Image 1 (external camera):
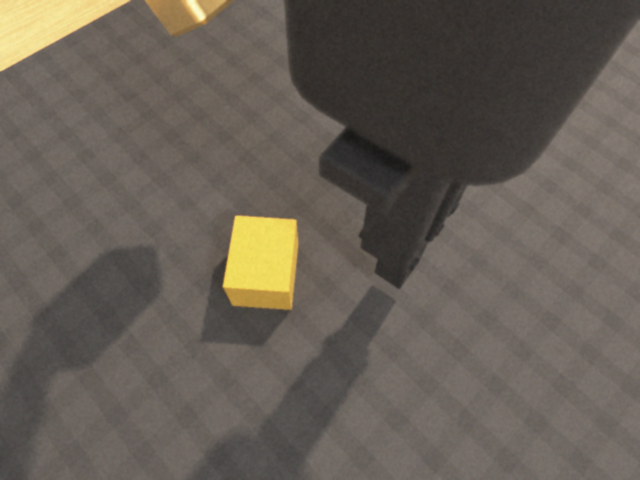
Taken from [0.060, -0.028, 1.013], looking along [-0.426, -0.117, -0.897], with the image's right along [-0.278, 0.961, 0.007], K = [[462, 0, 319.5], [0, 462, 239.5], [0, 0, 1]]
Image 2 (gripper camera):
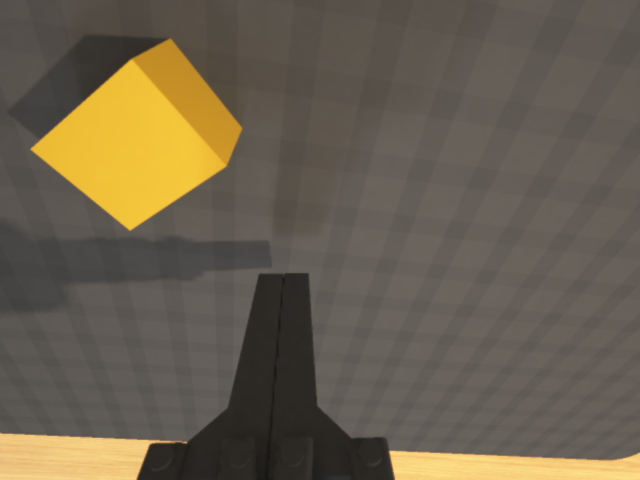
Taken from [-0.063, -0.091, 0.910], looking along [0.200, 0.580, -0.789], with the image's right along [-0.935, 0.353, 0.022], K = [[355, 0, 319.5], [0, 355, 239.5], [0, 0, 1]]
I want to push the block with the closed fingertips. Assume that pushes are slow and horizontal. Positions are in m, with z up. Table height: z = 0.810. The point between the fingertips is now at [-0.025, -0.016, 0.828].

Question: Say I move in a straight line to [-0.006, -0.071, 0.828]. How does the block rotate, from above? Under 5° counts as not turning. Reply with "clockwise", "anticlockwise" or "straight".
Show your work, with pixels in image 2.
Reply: The push goes from [285, 287] to [124, 162].
In image 2, it goes mostly left.
The center of mass is at [149, 137]. Projected to the push's height, it's at [141, 146].
The push's line passes below the center of mass.
Pushing left, below the center of mass, turns it clockwise.
Answer: clockwise

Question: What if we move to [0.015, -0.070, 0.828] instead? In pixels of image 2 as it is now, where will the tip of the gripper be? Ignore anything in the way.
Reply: [63, 191]
